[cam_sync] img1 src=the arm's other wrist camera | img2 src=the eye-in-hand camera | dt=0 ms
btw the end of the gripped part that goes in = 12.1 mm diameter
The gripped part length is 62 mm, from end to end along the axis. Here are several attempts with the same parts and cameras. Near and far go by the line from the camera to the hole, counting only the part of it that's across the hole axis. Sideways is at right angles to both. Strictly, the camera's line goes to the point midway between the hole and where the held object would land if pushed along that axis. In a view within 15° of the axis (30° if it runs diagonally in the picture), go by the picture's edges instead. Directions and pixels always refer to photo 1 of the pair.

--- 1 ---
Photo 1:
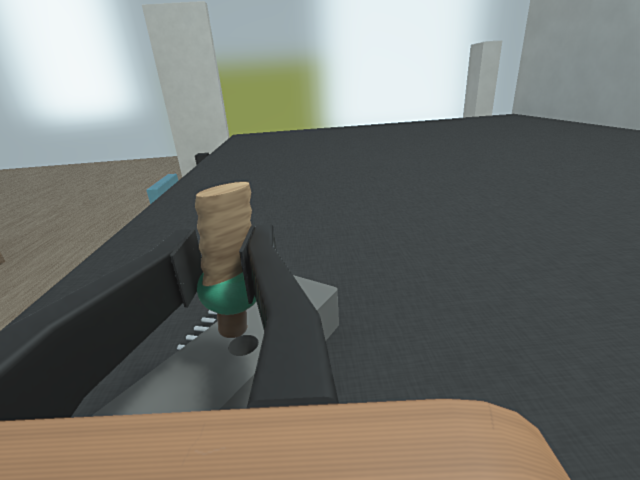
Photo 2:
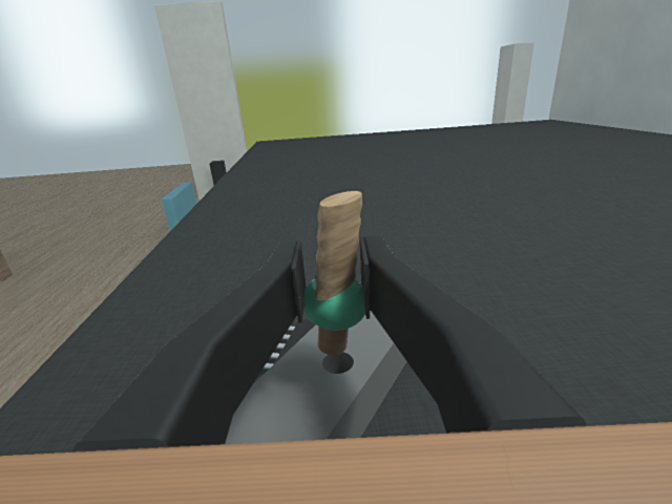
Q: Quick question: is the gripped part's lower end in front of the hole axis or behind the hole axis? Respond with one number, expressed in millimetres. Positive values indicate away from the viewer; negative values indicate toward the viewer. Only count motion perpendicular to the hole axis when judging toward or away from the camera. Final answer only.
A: -3.7
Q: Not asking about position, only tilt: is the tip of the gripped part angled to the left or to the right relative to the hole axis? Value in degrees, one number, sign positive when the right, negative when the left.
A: -7
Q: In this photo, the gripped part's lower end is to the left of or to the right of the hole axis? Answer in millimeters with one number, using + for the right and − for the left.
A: -3.0
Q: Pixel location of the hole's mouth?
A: (243, 344)

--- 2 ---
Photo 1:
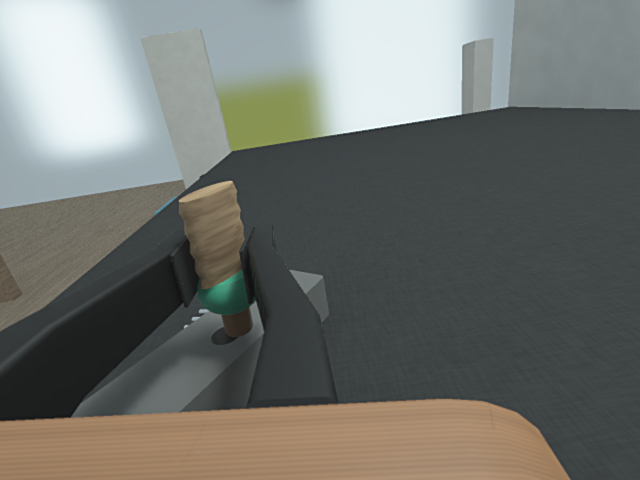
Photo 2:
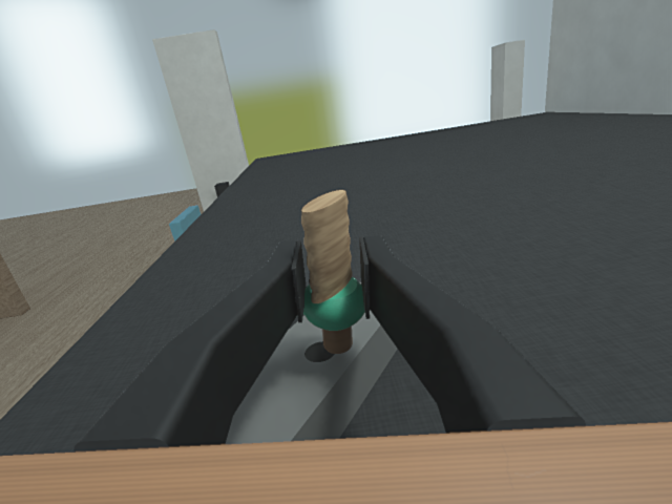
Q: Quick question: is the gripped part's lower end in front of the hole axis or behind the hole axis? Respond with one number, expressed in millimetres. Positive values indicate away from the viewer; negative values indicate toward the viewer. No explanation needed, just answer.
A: -7.4
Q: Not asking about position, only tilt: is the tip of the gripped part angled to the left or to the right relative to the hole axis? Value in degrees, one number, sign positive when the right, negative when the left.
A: -2
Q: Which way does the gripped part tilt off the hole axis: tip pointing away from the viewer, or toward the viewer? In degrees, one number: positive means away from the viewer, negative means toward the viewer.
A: 5
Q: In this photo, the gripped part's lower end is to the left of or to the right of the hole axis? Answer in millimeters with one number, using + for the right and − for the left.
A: 6.2
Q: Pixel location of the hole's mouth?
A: (226, 334)

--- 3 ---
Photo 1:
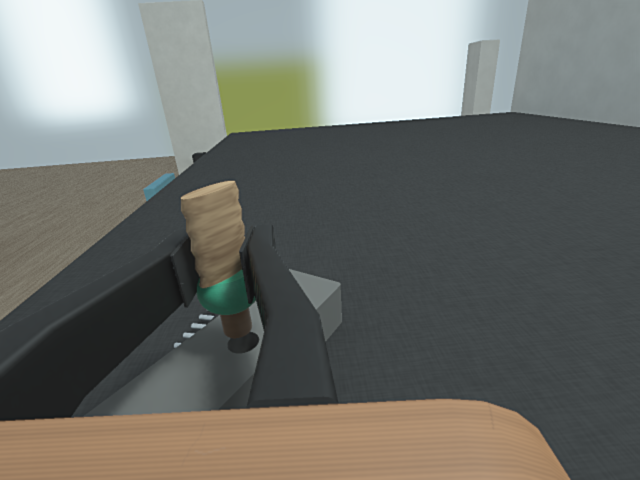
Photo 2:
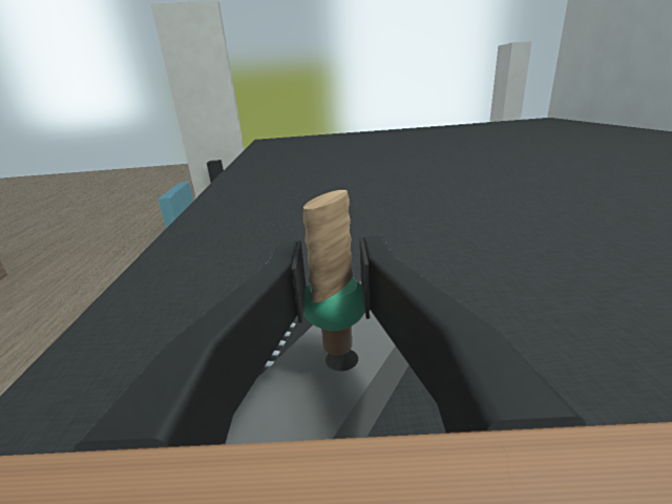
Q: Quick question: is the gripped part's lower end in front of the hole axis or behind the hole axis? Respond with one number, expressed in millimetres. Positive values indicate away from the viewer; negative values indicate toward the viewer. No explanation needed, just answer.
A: 1.3
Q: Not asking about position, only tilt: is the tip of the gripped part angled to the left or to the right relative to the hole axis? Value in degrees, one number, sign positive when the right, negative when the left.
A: 0
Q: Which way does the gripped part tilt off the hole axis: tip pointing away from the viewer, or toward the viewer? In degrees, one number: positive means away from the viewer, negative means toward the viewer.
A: 0
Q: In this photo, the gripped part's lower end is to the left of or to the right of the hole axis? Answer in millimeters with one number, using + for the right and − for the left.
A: -1.0
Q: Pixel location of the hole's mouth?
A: (243, 342)

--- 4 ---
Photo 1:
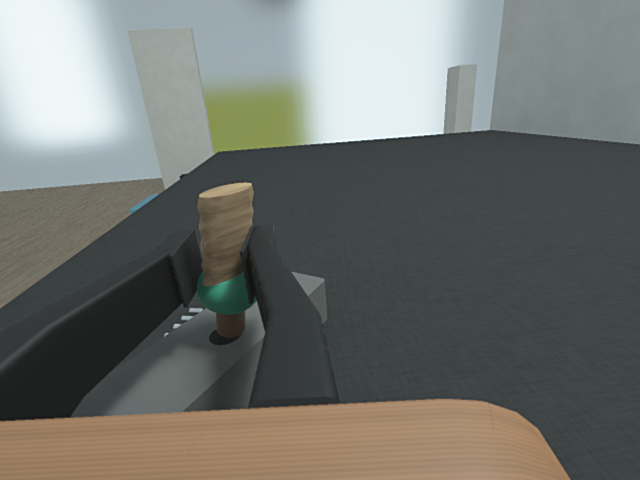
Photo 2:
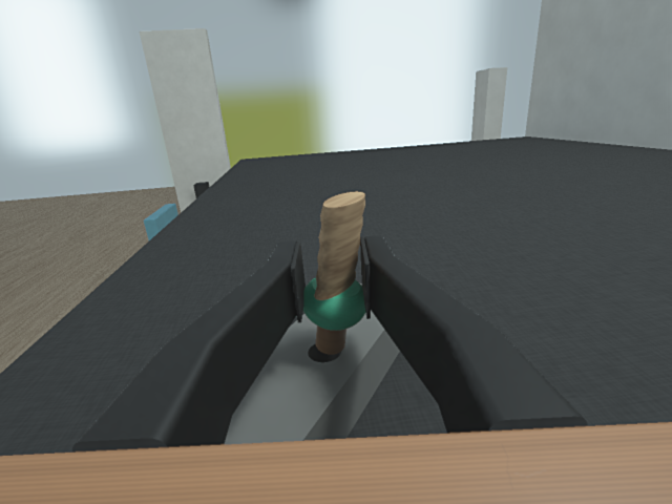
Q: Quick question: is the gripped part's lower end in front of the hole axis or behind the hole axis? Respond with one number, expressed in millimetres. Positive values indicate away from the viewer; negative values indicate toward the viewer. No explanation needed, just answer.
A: 1.0
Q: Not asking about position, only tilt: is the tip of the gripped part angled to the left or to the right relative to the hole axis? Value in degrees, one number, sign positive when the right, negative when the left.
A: -7
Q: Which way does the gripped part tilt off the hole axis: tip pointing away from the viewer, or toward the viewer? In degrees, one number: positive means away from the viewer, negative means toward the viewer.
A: 7
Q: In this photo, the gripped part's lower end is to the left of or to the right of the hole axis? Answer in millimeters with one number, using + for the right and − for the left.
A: 2.8
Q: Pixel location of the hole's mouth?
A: (225, 334)

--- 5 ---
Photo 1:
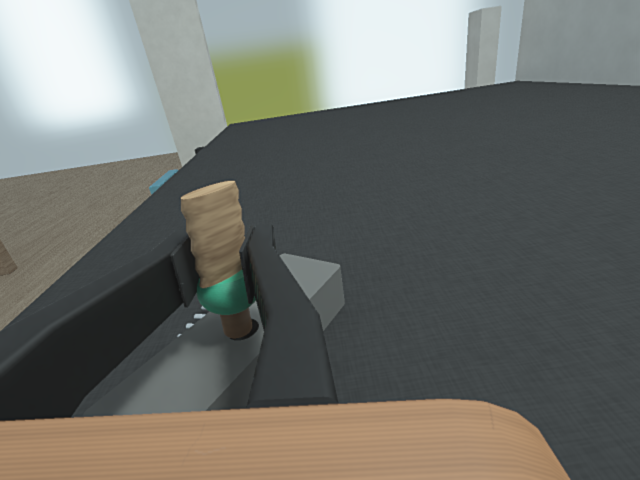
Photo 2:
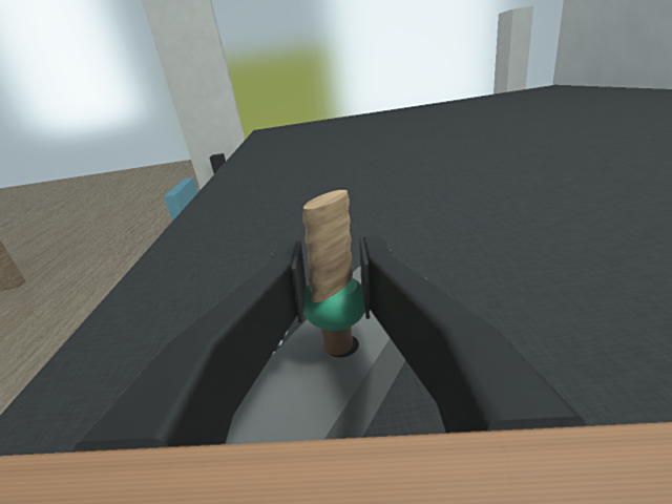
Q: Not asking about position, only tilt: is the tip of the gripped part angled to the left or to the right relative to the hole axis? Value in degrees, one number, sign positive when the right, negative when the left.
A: -4
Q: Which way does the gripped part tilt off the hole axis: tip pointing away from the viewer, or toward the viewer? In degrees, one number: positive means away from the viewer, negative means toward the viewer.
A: -1
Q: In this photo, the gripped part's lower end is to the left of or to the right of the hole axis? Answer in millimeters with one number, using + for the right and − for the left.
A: -1.9
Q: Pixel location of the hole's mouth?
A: (243, 328)
